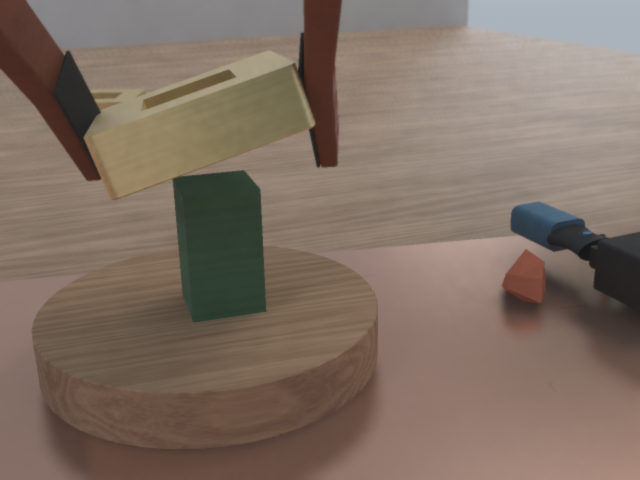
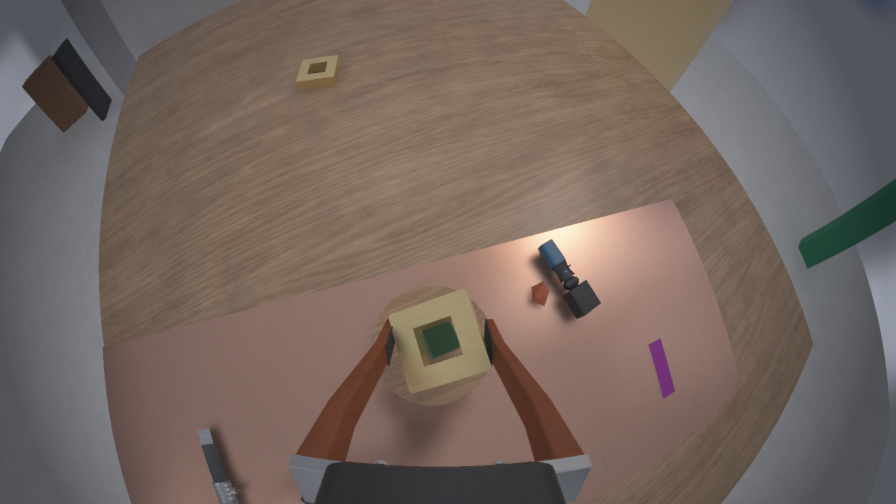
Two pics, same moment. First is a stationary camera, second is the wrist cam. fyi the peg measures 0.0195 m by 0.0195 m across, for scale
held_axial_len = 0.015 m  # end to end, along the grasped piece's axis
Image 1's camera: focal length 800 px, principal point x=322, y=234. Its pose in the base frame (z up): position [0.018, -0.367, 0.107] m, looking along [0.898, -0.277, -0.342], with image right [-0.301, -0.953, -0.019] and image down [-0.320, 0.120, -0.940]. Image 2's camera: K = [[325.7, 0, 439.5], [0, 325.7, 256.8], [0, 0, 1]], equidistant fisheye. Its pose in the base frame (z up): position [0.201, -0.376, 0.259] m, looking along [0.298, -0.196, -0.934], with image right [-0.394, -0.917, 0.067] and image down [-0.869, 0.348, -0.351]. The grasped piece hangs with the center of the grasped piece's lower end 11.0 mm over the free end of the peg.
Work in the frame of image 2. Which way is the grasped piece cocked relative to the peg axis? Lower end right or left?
right
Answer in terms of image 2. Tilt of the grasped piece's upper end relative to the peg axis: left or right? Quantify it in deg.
17° left
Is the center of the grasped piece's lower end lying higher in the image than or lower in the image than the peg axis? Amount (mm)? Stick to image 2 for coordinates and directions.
4.1 mm lower
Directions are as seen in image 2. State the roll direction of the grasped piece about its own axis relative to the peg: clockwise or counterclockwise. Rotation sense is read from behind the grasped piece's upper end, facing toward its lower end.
clockwise
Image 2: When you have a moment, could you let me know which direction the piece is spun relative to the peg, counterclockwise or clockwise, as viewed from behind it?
Clockwise
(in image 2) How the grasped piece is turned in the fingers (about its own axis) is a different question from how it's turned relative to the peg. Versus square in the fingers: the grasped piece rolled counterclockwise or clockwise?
counterclockwise
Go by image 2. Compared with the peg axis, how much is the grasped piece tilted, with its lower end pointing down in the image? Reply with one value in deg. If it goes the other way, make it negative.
-1
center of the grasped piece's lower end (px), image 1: x=209, y=145
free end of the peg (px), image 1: x=215, y=183
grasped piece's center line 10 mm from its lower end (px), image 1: x=194, y=107
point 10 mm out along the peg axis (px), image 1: x=212, y=145
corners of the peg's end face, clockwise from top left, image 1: x=172, y=177, x=244, y=169, x=260, y=189, x=182, y=197
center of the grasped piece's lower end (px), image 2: x=443, y=343
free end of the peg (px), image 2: x=441, y=338
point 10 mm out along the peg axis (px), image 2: x=442, y=336
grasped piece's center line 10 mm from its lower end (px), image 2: x=439, y=341
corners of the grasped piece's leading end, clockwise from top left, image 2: x=396, y=318, x=468, y=293, x=493, y=368, x=417, y=392
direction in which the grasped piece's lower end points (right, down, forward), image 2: [0.23, 0.32, 0.92]
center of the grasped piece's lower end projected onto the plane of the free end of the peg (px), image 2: x=441, y=344
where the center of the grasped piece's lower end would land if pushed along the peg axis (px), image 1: x=212, y=187
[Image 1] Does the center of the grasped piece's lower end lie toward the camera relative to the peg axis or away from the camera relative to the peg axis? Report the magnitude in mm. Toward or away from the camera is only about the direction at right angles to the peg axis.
4.0 mm toward
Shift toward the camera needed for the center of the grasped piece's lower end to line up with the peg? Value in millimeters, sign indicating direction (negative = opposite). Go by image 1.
-4.0
